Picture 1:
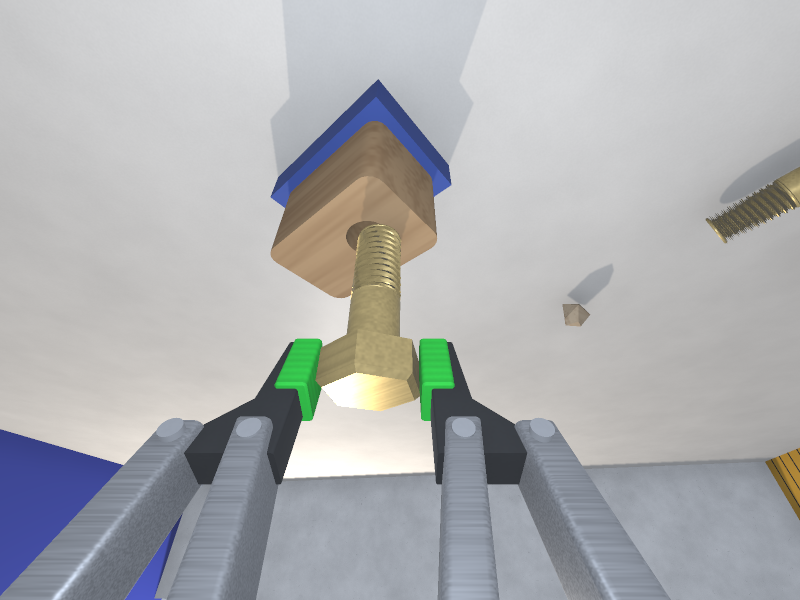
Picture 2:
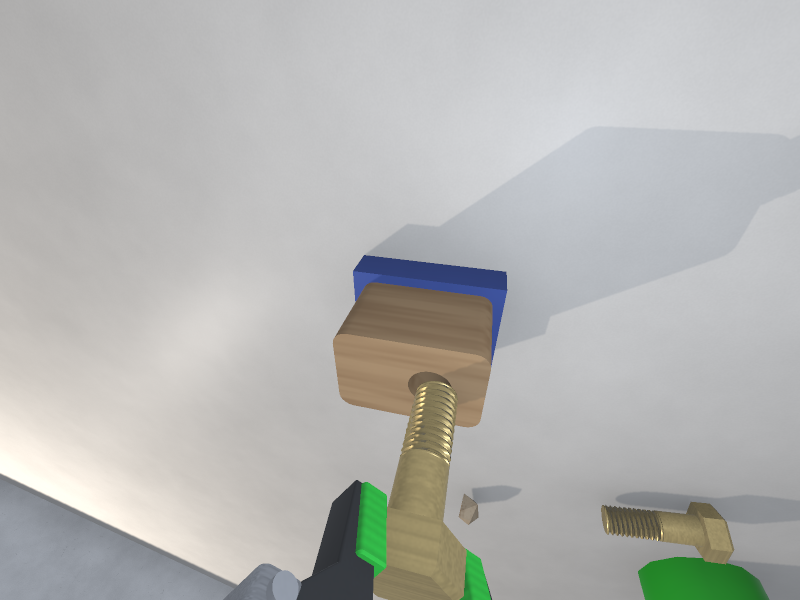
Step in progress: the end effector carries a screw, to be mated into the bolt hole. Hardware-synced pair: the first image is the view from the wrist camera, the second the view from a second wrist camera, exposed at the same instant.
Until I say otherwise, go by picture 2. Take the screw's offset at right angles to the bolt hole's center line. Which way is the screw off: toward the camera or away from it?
Away from the camera, 2.5 mm.

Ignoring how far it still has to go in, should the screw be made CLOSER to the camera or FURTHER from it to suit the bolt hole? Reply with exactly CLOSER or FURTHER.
CLOSER
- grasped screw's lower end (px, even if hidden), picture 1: (379, 239)
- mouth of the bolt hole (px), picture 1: (368, 238)
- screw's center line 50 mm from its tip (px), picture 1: (371, 363)
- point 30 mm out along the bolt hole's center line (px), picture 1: (362, 304)
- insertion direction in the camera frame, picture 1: [0.00, -0.78, 0.62]
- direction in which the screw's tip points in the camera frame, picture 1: [0.00, -0.78, 0.62]
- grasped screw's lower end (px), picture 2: (436, 394)
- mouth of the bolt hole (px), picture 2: (429, 388)
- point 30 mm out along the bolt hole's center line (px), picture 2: (413, 463)
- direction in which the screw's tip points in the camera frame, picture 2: [0.22, -0.54, 0.81]
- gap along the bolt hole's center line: 0.2 mm
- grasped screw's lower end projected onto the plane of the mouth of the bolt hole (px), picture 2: (437, 394)
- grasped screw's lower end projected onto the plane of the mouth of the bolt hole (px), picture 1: (379, 239)
